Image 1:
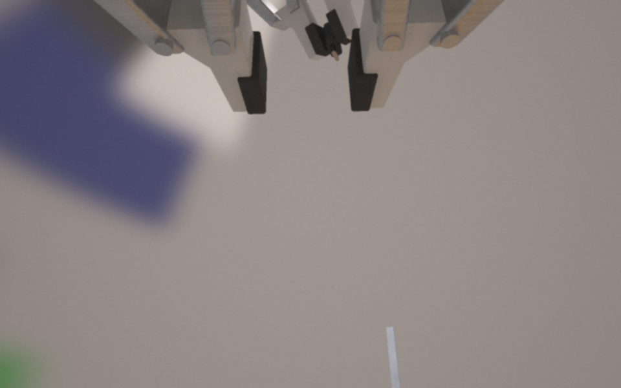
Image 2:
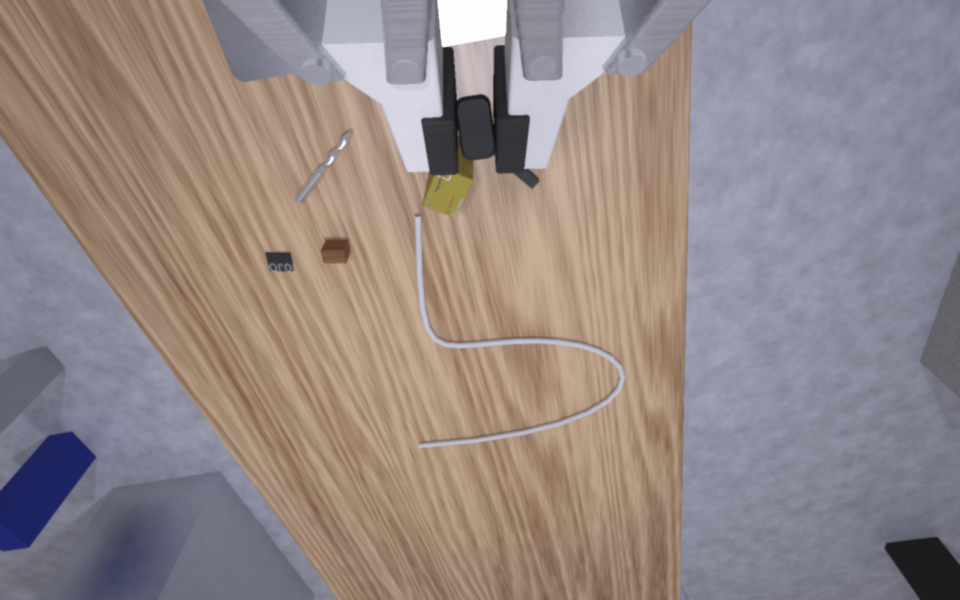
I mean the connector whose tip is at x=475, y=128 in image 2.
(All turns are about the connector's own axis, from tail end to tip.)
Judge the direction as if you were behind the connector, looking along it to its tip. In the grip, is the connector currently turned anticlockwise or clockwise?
Anticlockwise
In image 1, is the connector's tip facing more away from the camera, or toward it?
Toward
